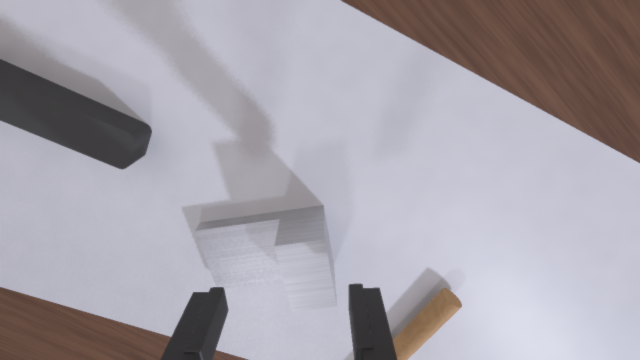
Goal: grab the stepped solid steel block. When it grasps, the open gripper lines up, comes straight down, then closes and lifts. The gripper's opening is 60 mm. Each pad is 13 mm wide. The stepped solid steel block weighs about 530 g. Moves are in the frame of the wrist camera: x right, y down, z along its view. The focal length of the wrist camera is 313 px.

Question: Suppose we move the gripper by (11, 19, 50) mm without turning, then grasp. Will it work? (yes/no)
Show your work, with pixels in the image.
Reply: Open fingertips: (265, 299) and (357, 297)
Their height above the table: 15 mm
Way in: clear.
Between the pads: nothing. They close 4 mm to the side of it.
Answer: no

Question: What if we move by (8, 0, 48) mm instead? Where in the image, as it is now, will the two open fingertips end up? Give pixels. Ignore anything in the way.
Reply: (260, 270) and (353, 268)

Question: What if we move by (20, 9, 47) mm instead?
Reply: (278, 285) and (372, 283)

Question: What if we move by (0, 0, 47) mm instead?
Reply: (248, 270) and (341, 268)

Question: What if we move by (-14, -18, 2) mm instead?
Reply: (200, 261) and (320, 258)
